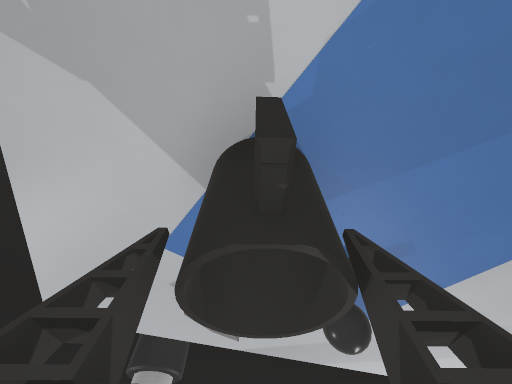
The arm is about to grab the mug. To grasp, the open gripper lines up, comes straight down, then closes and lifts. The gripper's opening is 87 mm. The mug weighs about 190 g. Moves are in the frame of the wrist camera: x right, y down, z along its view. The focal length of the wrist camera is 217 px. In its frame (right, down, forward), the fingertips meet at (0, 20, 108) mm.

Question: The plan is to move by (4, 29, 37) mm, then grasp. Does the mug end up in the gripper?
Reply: No

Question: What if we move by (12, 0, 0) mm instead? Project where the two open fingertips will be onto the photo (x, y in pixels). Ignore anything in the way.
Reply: (192, 230) and (367, 232)

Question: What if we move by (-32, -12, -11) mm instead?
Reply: (86, 208) and (280, 210)

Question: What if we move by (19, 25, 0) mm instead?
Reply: (207, 280) and (382, 282)
